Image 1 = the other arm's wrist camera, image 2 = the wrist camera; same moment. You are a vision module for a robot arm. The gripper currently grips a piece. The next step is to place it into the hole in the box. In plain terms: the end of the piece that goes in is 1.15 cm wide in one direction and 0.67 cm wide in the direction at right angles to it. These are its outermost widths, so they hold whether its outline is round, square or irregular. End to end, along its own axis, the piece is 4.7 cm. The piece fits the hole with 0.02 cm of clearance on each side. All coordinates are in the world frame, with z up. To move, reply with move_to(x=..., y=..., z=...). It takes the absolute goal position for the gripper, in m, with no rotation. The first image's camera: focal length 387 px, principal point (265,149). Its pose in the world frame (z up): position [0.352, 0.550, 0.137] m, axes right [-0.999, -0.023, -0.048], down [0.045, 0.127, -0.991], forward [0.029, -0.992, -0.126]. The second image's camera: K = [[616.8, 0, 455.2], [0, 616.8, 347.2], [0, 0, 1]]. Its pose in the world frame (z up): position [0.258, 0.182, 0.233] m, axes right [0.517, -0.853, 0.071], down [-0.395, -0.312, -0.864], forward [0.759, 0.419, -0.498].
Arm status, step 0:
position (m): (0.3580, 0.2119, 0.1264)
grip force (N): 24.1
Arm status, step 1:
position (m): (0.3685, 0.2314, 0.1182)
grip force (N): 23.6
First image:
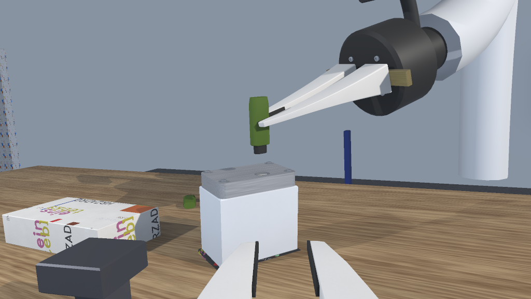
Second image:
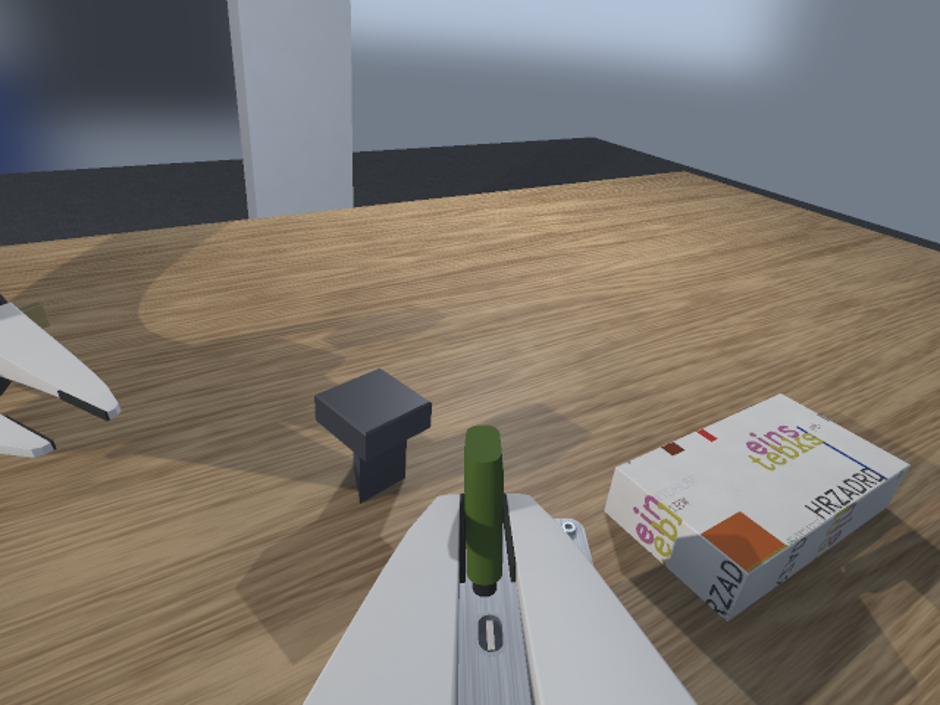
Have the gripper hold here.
move_to(x=0.3685, y=0.2314, z=0.1182)
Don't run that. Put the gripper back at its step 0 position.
move_to(x=0.3580, y=0.2119, z=0.1264)
